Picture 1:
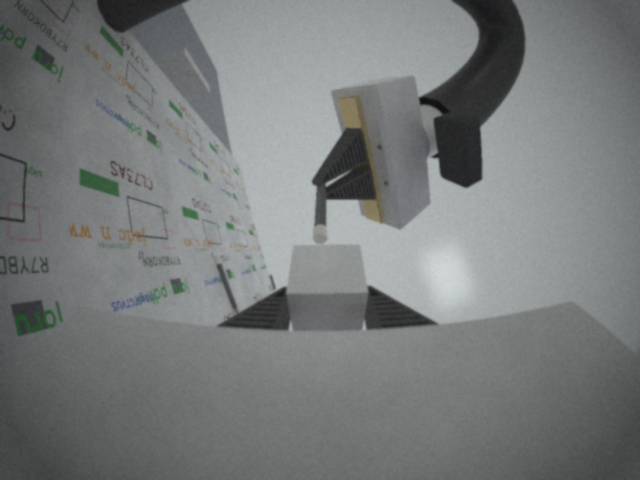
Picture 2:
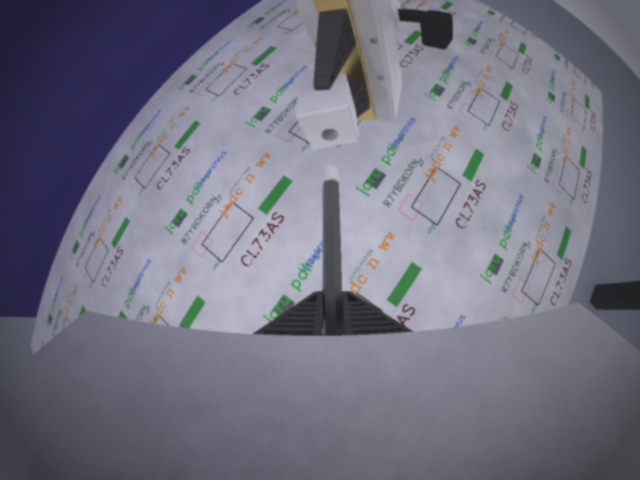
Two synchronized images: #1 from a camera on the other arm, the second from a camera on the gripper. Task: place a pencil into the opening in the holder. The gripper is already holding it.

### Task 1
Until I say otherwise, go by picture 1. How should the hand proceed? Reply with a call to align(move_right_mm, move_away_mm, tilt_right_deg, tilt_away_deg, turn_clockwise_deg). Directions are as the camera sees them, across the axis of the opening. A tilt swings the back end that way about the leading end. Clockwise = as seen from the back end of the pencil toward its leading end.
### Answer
align(-0.1, -0.2, 0, 0, 0)
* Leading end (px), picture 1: (320, 238)
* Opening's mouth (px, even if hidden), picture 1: (319, 268)
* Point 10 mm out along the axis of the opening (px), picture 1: (319, 255)
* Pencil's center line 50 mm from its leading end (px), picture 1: (321, 199)
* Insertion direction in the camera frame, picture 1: [0.00, 0.58, -0.82]
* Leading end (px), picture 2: (330, 169)
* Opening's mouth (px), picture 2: (329, 134)
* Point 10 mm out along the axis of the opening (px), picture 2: (330, 147)
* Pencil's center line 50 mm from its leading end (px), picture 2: (331, 259)
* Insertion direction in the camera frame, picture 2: [-0.01, -0.93, 0.38]
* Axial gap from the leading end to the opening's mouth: 26 mm
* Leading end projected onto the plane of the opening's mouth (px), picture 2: (329, 134)
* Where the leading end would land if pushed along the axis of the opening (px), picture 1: (319, 268)
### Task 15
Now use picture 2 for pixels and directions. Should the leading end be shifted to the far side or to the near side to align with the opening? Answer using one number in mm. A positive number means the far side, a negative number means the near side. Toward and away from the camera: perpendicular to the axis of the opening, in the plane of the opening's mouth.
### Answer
0
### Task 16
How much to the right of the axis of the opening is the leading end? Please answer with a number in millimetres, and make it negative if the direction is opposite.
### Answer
0
